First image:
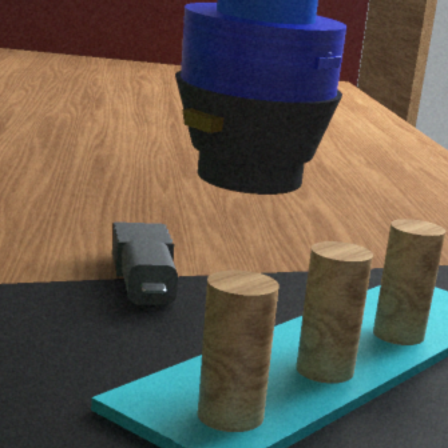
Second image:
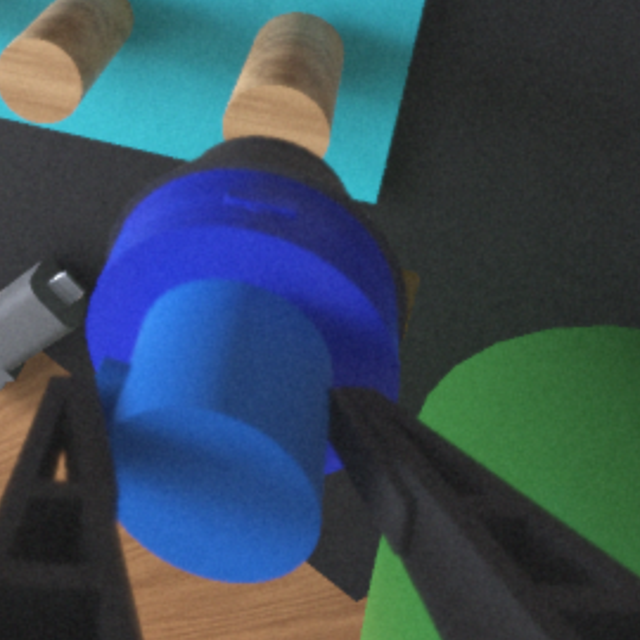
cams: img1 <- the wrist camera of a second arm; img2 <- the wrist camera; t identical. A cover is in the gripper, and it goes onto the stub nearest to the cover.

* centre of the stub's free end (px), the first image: (243,282)
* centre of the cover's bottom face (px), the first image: (249,178)
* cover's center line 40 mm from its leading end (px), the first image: (264,29)
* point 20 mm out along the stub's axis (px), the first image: (249,217)
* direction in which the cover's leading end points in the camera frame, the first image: [-0.12, 0.87, 0.48]
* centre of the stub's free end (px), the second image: (274,131)
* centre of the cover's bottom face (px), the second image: (263,209)
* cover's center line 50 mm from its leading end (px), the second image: (226,390)
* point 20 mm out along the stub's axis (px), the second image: (261,177)
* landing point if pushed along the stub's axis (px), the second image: (284,132)
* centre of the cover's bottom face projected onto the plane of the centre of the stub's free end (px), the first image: (240,283)

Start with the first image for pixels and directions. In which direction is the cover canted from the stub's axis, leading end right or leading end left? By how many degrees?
0°

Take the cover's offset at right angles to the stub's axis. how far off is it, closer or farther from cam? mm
closer, 2 mm

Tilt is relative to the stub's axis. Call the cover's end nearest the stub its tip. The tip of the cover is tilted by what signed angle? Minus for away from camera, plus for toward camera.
-3°

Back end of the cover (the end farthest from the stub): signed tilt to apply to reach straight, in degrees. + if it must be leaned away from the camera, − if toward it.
3°

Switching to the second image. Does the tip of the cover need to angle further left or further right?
Further right

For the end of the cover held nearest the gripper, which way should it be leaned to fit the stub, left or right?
left

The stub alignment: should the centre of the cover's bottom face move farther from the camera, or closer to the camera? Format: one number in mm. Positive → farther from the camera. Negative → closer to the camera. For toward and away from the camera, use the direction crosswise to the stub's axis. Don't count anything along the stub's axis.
0

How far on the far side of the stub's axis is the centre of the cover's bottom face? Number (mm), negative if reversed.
0

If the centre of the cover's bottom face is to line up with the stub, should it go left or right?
left

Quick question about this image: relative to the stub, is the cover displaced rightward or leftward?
It's displaced rightward.
